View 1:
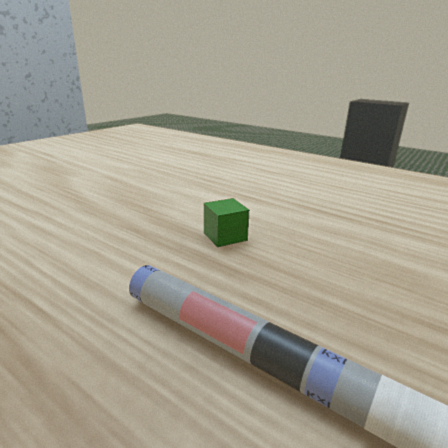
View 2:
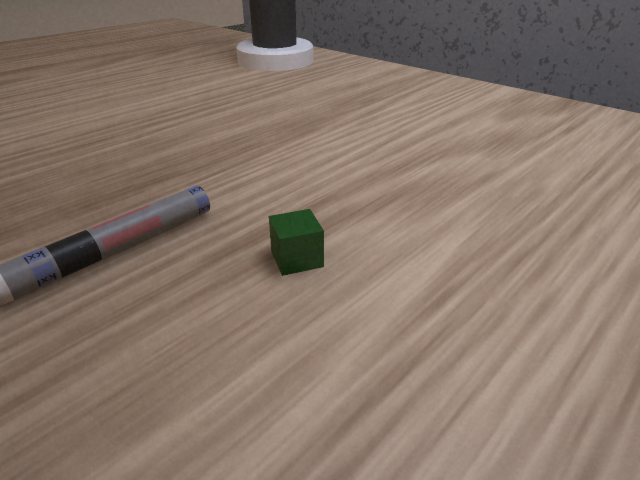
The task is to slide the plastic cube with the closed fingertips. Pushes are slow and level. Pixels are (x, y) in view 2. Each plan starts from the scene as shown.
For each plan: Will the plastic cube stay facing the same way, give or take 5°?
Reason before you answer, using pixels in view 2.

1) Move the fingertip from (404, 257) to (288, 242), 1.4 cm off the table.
Center of mass: (296, 241)
Looking along the push, its line passes 0.6 cm left of the center of mass.
Pushing on the left turns it clockwise.
Answer: No

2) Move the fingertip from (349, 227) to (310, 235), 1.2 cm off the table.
Center of mass: (296, 241)
The line of the push goes through the center of mass.
That leaves almost no lever to turn it.
Answer: Yes
